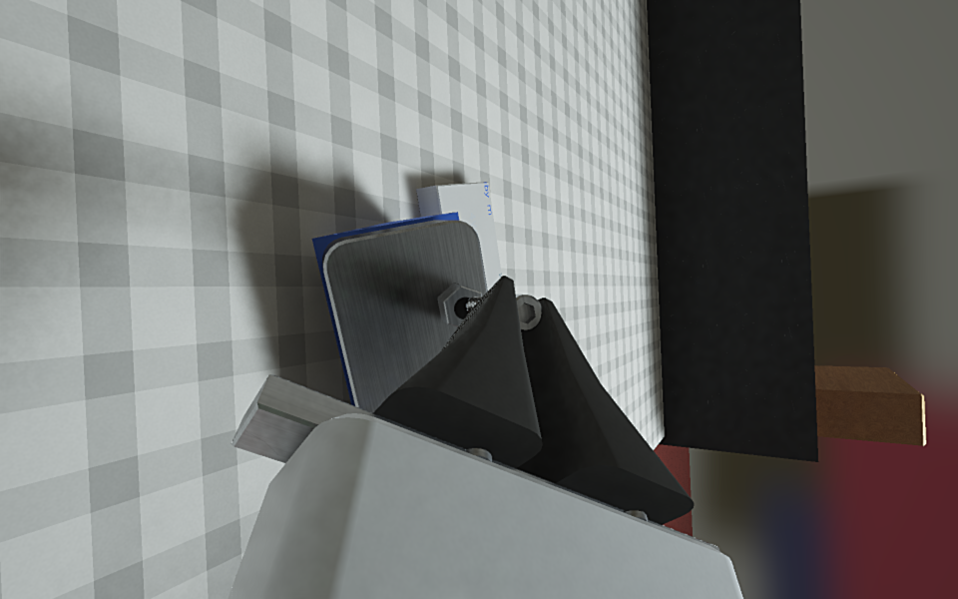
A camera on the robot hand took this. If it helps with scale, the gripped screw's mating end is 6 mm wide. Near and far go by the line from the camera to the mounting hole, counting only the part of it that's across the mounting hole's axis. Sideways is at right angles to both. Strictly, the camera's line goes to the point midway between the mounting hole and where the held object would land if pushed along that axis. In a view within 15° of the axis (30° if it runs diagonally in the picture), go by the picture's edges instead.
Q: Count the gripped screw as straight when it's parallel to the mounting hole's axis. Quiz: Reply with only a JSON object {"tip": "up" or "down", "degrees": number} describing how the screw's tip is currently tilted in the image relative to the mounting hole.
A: {"tip": "down", "degrees": 6}
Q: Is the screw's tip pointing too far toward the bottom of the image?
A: Yes
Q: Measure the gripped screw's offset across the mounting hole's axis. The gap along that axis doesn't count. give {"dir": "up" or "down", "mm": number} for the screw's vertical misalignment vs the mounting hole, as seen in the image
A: {"dir": "up", "mm": 2}
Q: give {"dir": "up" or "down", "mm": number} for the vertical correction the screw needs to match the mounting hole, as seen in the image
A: {"dir": "down", "mm": 2}
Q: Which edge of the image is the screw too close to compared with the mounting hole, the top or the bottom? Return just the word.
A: top
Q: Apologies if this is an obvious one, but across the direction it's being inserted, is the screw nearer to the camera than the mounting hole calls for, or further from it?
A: further
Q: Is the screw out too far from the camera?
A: Yes
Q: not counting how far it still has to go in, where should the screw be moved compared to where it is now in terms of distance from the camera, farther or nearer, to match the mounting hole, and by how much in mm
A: nearer, 1 mm
